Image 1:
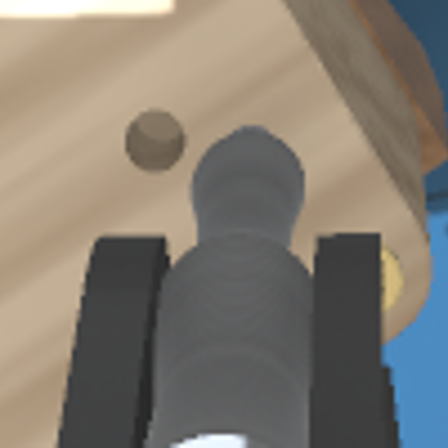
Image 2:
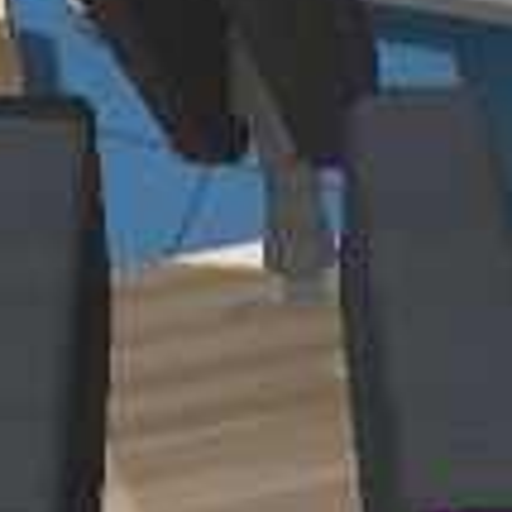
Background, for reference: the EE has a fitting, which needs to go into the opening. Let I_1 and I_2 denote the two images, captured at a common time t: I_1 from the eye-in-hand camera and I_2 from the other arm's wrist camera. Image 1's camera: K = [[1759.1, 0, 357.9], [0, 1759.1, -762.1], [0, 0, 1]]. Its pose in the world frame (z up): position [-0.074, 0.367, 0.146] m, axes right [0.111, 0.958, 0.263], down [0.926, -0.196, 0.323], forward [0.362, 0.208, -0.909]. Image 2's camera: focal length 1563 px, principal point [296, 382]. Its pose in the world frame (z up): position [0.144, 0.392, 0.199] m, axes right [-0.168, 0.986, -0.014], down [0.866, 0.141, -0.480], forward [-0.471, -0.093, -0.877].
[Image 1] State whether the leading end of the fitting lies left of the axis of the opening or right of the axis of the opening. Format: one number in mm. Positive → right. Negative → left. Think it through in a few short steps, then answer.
Leading end at [250, 154], opening at [155, 141]
Gap along the axis ≈ 2.1 mm
Pushed straight in, it lands at [252, 143]
Its miss has a component of 95.7 px right
Scale that way ≈ 12.01 px/mm
Offset = 95.7 / 12.01 = 8.0 mm
Final answer: 8.0

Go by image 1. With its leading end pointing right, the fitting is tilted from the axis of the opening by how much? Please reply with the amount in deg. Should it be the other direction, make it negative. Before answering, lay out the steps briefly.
Leading end at [250, 154]
30 mm back along its center line: [235, 354]
If it were straight, that would be at [226, 349]
The difference has a component of 9.5 px right
At about 15.37 px/mm, that's 9.5 / 15.37 = 0.6 mm
Its rear end leans asin(0.6 / 30) = 1° that way, so its leading end points left
Final answer: -1
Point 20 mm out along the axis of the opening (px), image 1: [125, 257]
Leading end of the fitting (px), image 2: [306, 302]
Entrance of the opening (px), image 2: [248, 310]
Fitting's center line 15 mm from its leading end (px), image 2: [293, 191]
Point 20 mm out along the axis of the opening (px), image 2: [225, 163]
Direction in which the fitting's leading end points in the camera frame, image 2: [0.10, 0.82, 0.56]
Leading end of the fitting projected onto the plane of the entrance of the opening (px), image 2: [308, 317]

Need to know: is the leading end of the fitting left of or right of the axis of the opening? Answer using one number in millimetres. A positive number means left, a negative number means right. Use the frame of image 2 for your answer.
-7.2
